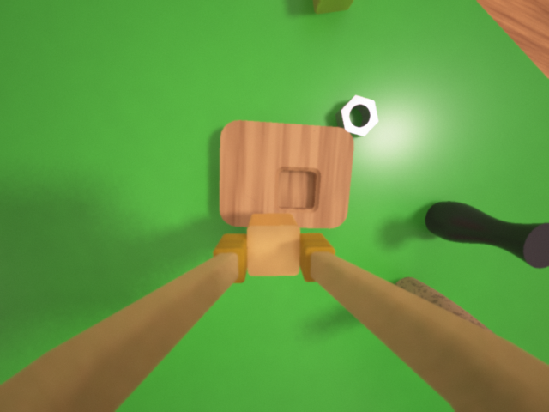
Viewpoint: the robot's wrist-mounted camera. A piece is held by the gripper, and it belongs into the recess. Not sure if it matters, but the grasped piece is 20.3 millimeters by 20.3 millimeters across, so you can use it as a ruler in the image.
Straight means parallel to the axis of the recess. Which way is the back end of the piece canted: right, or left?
It's canted left.
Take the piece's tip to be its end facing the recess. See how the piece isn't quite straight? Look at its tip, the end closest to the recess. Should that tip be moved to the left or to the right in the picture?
Left
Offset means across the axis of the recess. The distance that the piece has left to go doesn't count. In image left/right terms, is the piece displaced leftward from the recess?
Yes
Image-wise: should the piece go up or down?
Up
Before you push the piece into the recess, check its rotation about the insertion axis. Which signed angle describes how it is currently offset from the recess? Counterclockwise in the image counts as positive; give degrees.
+3°
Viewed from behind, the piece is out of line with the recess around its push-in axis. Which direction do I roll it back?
Clockwise
